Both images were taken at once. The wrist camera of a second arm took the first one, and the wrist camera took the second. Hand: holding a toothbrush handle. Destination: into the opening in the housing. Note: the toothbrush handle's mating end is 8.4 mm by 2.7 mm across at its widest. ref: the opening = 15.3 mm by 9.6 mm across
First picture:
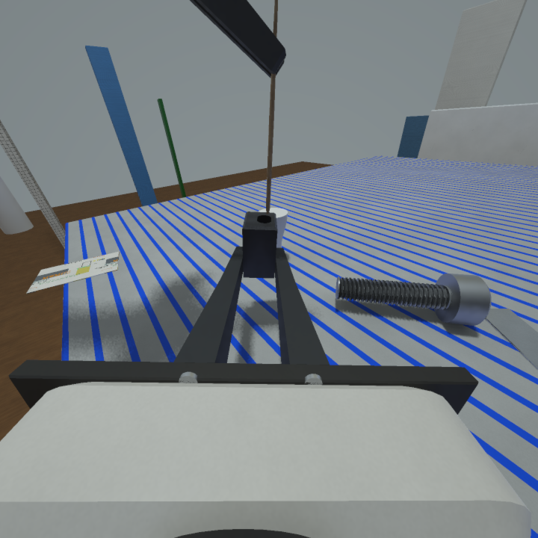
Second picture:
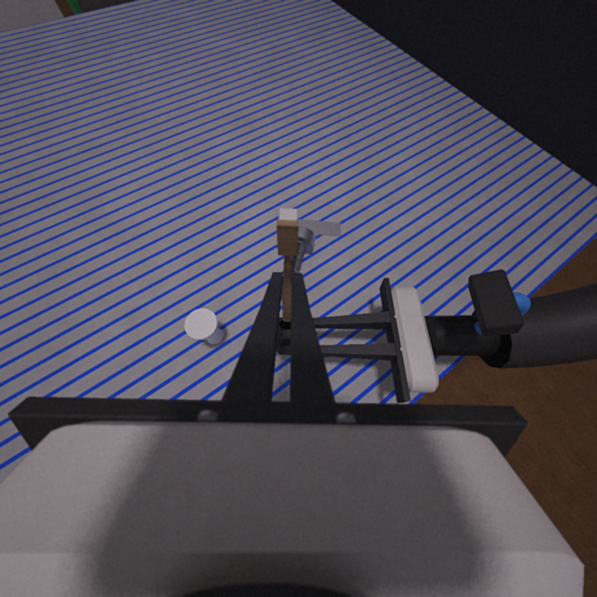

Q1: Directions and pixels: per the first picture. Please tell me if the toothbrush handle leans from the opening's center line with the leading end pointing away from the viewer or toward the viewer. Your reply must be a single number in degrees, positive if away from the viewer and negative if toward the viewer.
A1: 0

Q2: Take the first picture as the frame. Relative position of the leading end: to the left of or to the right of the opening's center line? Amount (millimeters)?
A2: Right, 2 mm

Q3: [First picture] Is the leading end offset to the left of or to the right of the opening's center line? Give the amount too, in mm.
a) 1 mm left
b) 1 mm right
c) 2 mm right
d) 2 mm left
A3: c

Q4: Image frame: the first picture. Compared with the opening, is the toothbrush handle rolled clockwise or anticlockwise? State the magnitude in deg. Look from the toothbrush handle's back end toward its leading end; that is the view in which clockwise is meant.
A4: 0 deg
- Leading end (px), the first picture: x=267, y=212
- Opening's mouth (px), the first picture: x=264, y=219
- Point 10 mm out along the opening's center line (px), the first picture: x=264, y=204
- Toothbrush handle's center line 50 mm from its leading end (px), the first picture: x=271, y=124
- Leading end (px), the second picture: x=287, y=321
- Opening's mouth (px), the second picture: x=286, y=324
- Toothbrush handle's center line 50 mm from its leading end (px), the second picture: x=287, y=297
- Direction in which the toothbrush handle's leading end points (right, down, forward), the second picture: [-0.04, 0.46, 0.89]
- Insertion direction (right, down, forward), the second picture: [-0.05, 0.46, 0.89]
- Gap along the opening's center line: 4 mm
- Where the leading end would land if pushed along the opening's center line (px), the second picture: x=287, y=322
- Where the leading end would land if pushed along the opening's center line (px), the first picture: x=267, y=219
